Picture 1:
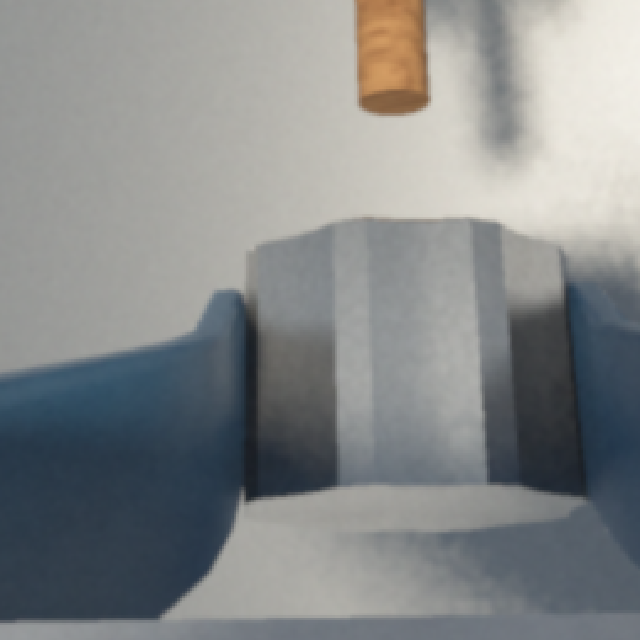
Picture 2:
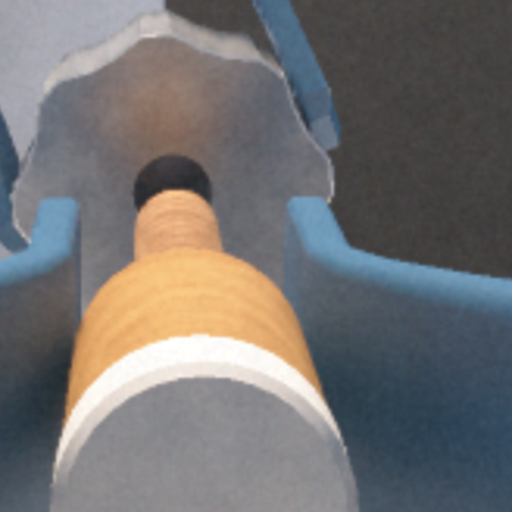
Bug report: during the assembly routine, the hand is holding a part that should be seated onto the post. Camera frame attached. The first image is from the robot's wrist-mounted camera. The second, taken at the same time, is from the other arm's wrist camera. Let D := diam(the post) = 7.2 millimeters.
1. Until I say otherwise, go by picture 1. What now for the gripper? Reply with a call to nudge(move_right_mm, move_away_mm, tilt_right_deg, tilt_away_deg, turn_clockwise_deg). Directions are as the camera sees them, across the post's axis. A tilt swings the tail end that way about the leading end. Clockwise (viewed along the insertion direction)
nudge(0.0, 0.1, 0, 0, 0)
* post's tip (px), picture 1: (394,102)
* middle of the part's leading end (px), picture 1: (401,264)
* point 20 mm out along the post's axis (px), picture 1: (402,302)
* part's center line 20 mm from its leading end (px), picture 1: (410,488)
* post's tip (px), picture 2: (176,231)
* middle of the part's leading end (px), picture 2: (172,193)
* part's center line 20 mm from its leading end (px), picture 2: (169,157)
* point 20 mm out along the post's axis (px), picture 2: (172,187)
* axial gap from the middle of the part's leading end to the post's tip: 16.4 mm
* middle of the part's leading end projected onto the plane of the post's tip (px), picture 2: (176,230)
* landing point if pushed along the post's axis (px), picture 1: (394,102)
